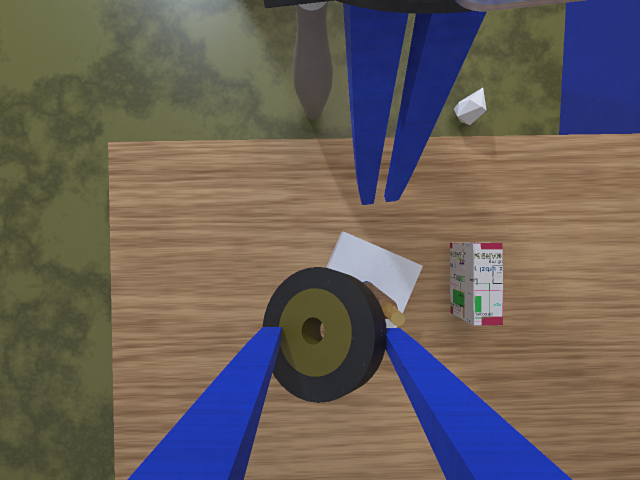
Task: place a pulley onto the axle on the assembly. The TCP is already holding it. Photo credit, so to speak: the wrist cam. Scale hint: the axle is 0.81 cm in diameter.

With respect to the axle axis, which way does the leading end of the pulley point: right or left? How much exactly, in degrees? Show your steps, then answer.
Leading end at [330, 329]
10 mm back along its center line: [319, 330]
If it were straight, that would be at [331, 337]
The difference has a component of 12.5 px left
At about 2.53 px/mm, that's 12.5 / 2.53 = 4.9 mm
Its rear end leans asin(4.9 / 10) = 29° that way, so its leading end points right
Final answer: Right, 29°
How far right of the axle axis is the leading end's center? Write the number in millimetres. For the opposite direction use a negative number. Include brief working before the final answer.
Leading end at [330, 329], axle at [398, 319]
Gap along the axis ≈ 41.8 mm
Pushed straight on, it lands at [326, 307]
Its miss has a component of 71.1 px left
Scale that way ≈ 1.75 px/mm
Offset = 71.1 / 1.75 = 40.6 mm
Final answer: -40.6
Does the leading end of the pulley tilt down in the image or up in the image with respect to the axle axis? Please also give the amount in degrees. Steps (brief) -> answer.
Leading end at [330, 329]
10 mm back along its center line: [319, 330]
If it were straight, that would be at [331, 337]
The difference has a component of 5.9 px up in the image
At about 2.53 px/mm, that's 5.9 / 2.53 = 2.3 mm
Its rear end leans asin(2.3 / 10) = 13° that way, so its leading end points down in the image
Final answer: Down, 13°
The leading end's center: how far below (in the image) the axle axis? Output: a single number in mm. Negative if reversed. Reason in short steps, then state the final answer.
Leading end at [330, 329], axle at [398, 319]
Gap along the axis ≈ 41.8 mm
Pushed straight on, it lands at [326, 307]
Its miss has a component of 11.9 px up in the image
Scale that way ≈ 1.76 px/mm
Offset = 11.9 / 1.76 = 6.8 mm
Final answer: -6.8
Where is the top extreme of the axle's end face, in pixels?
[398, 311]
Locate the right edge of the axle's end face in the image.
[405, 319]
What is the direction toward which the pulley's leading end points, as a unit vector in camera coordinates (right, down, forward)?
[0.48, 0.23, 0.84]
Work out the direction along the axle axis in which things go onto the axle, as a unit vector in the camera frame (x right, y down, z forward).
[-0.01, 0.00, 1.00]
